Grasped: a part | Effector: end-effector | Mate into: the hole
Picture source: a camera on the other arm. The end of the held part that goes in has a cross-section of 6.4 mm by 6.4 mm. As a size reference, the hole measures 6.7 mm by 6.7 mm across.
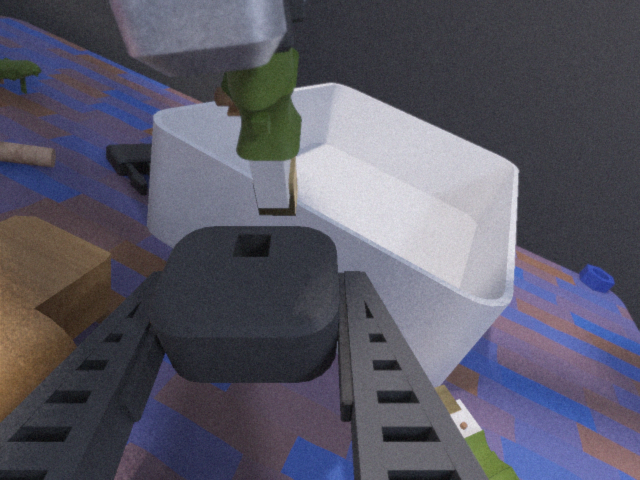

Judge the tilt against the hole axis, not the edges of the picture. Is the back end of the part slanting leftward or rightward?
It slants leftward.
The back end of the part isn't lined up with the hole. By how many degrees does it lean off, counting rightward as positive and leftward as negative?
-2.3°
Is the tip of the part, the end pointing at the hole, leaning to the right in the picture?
Yes
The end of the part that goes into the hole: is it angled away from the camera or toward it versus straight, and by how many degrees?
Away from the camera, 12.8°
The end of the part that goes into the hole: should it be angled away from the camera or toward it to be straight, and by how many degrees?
Toward the camera, 12.8°
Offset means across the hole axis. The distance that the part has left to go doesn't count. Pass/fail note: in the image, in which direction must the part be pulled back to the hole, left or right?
Left
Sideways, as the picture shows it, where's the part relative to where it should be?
Too far right
